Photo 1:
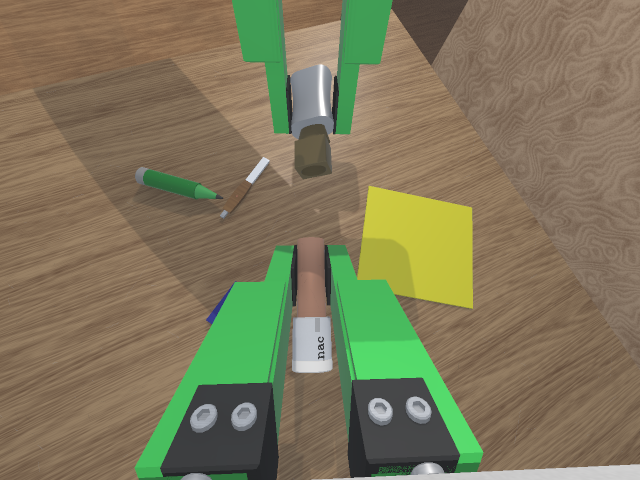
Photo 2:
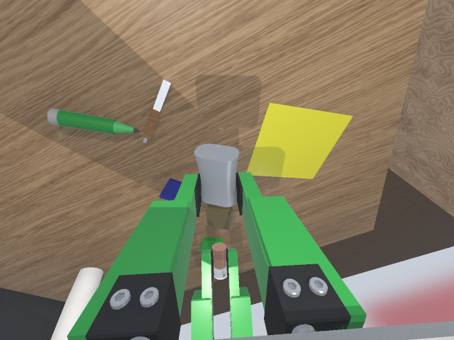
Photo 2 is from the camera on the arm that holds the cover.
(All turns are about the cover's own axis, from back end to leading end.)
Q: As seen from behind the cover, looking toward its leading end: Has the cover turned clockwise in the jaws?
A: Yes
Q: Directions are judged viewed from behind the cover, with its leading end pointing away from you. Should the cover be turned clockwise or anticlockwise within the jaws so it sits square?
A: Anticlockwise
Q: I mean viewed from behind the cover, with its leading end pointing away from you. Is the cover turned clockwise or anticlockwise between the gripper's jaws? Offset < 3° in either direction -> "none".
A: Clockwise
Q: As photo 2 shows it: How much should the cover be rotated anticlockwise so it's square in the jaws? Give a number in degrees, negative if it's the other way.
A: +19
